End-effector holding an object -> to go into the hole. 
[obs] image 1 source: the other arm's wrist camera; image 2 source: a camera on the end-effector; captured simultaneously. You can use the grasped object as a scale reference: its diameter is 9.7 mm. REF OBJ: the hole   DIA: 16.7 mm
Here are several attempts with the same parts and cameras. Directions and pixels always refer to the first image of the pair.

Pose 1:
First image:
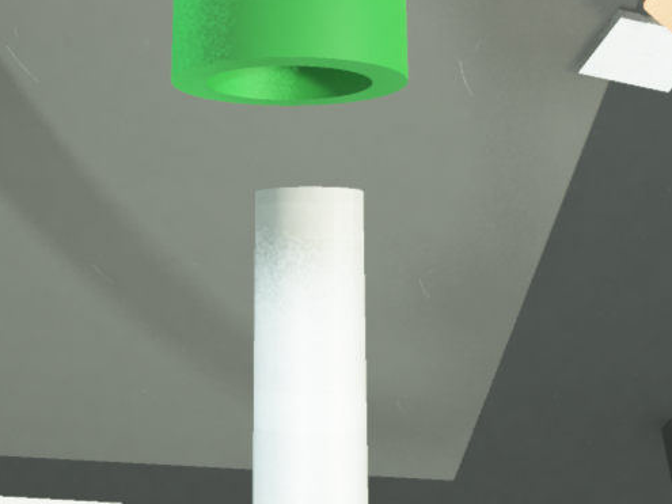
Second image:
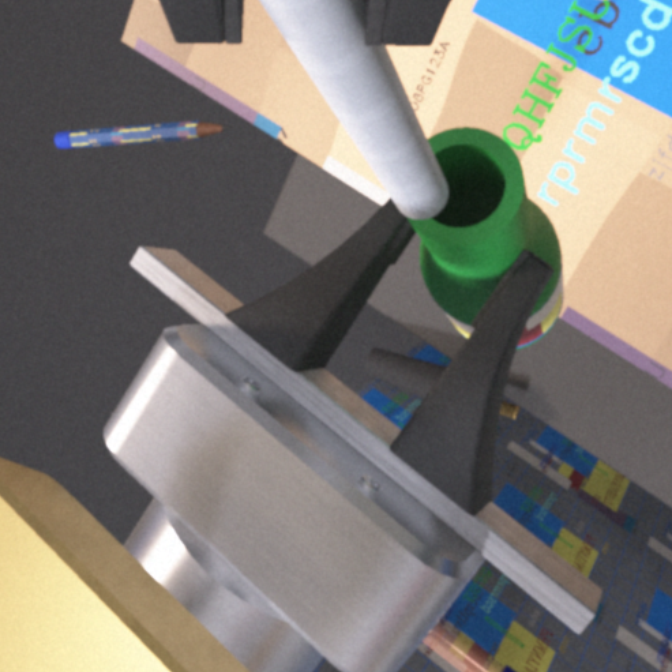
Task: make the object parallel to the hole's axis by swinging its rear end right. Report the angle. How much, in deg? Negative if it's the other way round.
0
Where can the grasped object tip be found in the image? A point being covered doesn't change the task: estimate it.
[309, 192]

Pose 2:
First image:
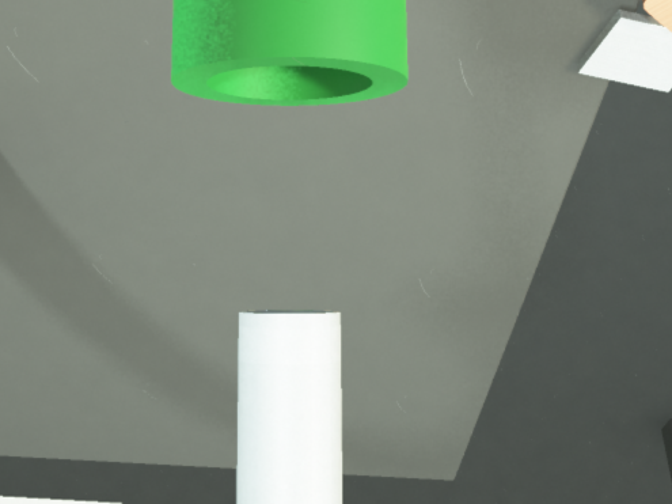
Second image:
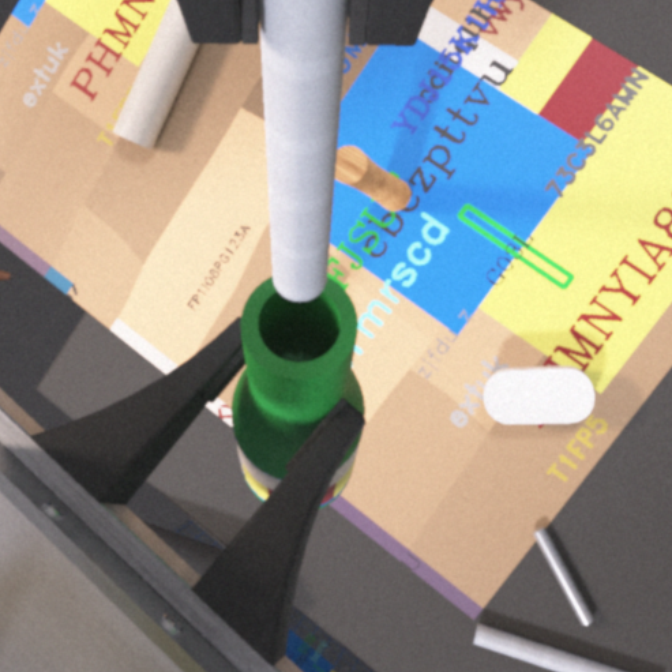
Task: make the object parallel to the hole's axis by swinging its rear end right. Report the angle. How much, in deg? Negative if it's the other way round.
0
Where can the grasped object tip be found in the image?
[289, 311]

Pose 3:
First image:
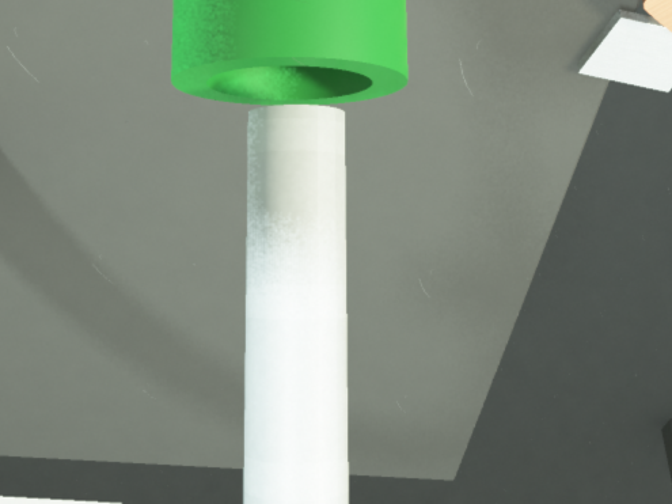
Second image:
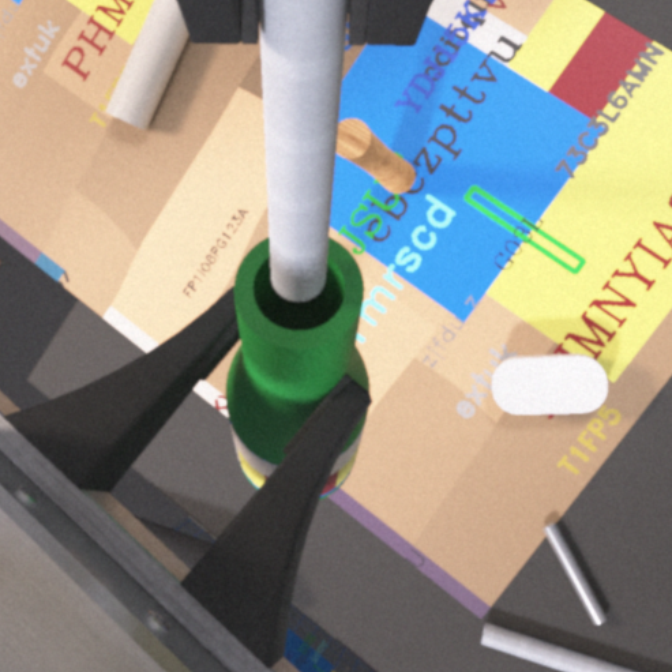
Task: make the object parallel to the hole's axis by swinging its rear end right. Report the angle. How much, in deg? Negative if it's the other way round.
0
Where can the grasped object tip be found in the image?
[296, 113]

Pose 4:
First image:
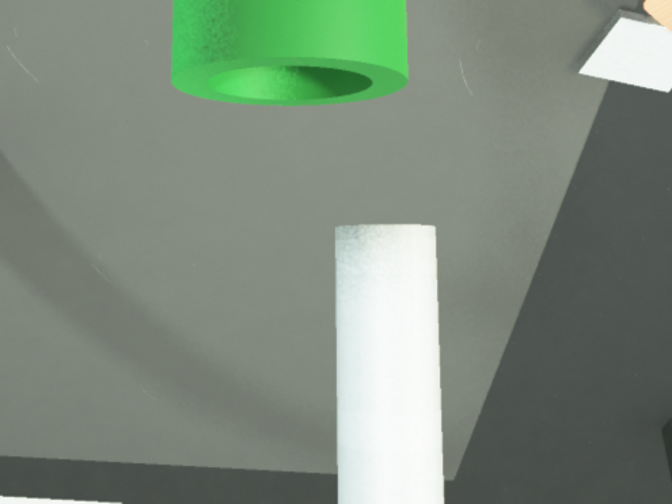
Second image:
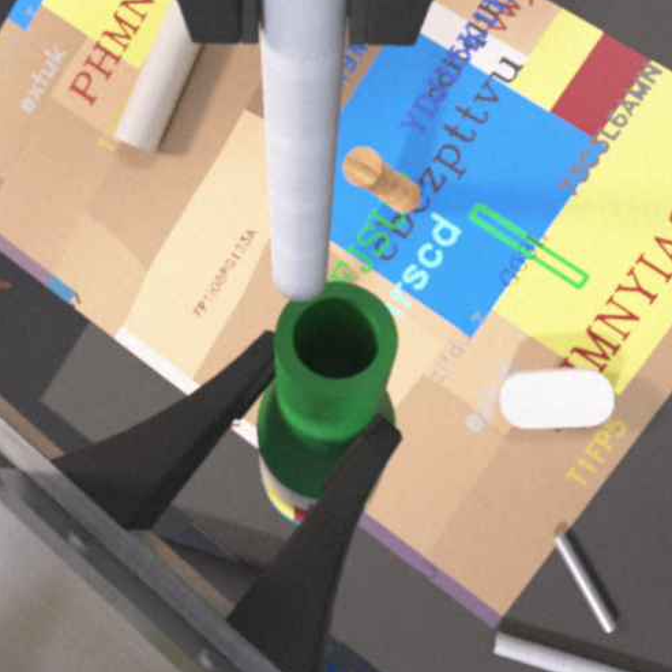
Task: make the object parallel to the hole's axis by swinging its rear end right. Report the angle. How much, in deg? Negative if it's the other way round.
0
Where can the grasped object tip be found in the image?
[384, 227]
